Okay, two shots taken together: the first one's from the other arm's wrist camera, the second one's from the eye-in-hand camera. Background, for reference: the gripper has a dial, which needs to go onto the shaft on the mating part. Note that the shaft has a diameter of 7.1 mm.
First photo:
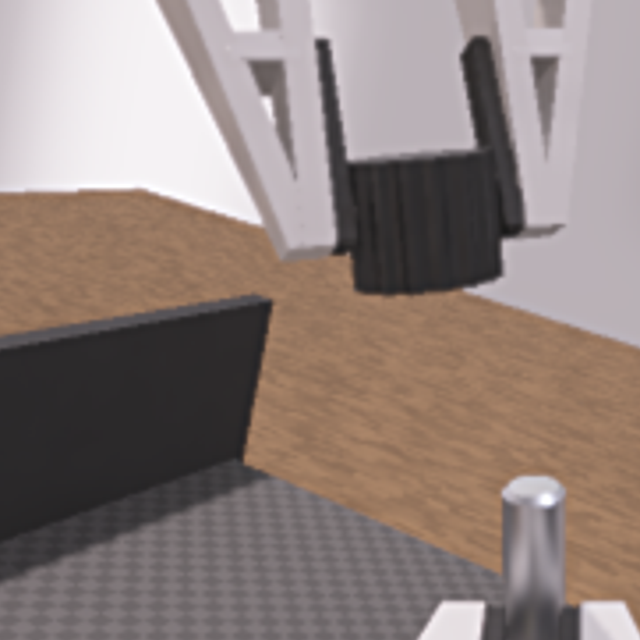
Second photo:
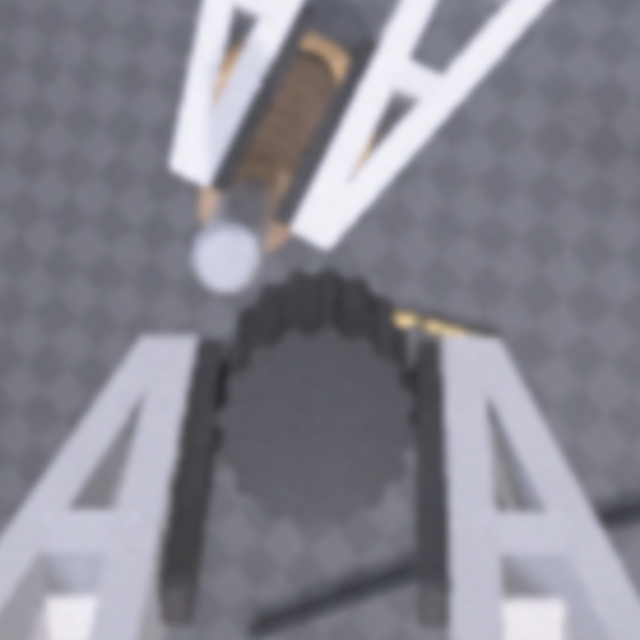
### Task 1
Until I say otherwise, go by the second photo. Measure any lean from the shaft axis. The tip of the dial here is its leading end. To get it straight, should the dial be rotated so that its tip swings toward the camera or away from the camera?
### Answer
Away from the camera
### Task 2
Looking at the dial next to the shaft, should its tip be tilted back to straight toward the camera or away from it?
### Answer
Its tip should be tilted back away from the camera.
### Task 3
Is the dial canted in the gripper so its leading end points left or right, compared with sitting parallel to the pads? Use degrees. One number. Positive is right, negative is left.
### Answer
-2
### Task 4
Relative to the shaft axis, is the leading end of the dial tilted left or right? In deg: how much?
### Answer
4° left
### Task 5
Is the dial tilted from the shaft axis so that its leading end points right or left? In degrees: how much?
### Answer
4° left
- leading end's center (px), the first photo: [429, 281]
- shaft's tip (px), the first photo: [533, 485]
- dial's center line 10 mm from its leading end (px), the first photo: [421, 188]
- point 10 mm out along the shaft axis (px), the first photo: [533, 398]
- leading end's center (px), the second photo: [318, 356]
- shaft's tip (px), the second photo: [224, 259]
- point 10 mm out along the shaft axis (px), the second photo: [212, 286]
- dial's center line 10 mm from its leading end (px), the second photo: [317, 407]
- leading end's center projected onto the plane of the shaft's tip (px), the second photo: [330, 280]
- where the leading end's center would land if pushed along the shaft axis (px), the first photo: [432, 497]
